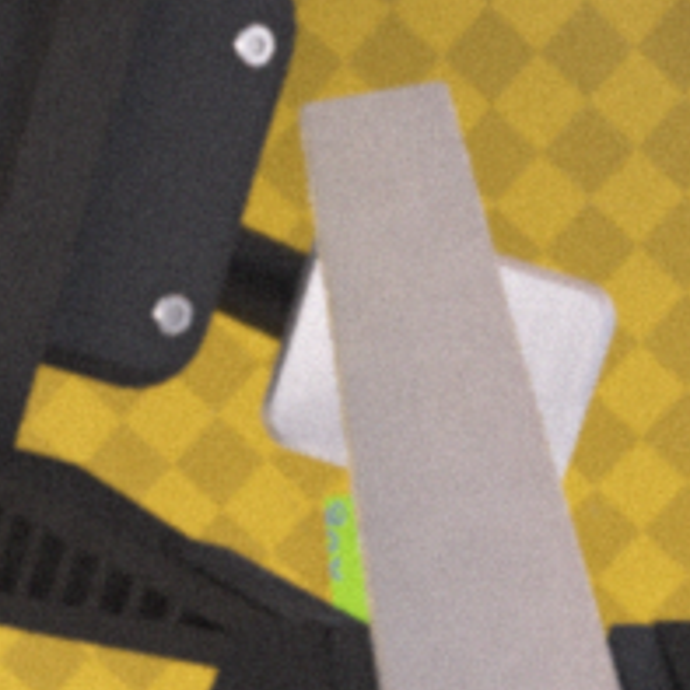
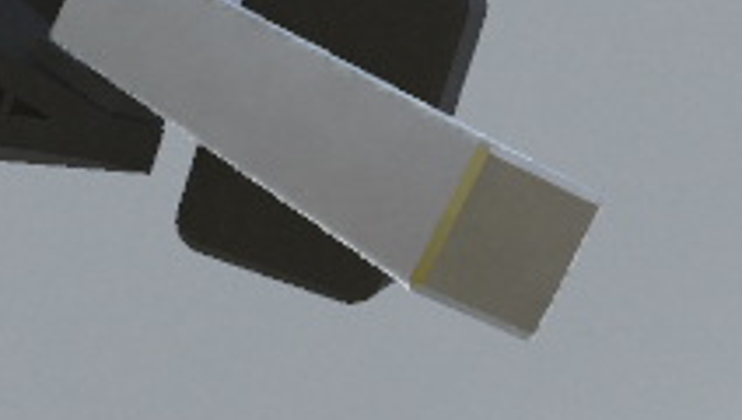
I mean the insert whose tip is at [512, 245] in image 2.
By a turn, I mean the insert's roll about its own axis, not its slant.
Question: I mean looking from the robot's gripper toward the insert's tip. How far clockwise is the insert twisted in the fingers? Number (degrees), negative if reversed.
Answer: -9
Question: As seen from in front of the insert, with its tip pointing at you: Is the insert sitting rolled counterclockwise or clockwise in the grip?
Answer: Clockwise
